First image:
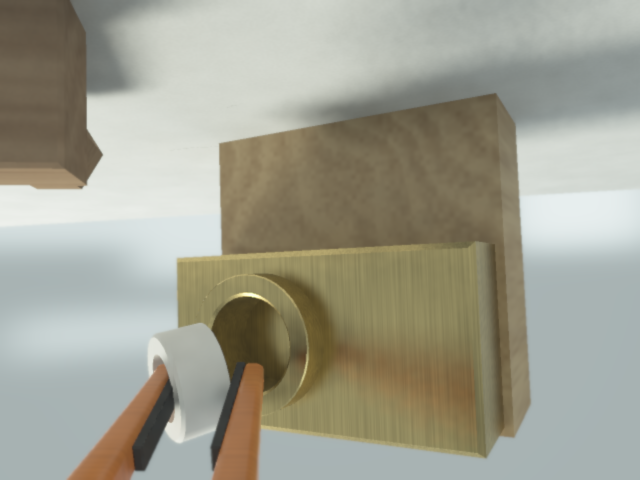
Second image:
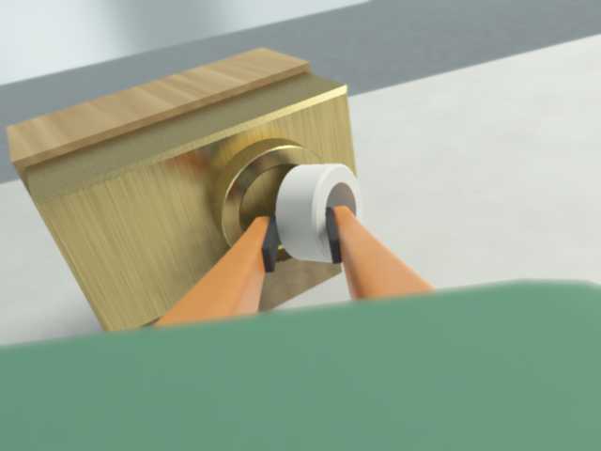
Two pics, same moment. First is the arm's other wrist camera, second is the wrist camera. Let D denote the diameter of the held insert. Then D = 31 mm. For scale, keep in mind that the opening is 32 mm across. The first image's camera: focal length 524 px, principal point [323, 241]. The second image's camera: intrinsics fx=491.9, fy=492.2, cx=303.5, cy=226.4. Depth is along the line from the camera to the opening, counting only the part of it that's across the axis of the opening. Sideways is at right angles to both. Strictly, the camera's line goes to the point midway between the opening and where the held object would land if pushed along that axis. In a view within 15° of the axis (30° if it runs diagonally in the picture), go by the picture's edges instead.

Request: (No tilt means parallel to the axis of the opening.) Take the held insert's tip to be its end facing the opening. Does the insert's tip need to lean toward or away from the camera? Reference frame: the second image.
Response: It needs to lean away from the camera.
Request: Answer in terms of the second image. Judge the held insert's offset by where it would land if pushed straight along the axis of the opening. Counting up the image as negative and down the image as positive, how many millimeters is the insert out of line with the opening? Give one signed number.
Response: -3.7 mm
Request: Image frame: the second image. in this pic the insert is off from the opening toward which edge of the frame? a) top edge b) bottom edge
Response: a
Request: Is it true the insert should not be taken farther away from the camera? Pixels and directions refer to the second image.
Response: No
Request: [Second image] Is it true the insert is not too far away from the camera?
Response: Yes
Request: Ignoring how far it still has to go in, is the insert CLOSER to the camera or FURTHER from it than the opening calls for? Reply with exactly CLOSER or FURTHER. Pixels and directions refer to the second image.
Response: CLOSER
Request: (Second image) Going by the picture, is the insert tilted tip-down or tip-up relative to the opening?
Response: tip-down
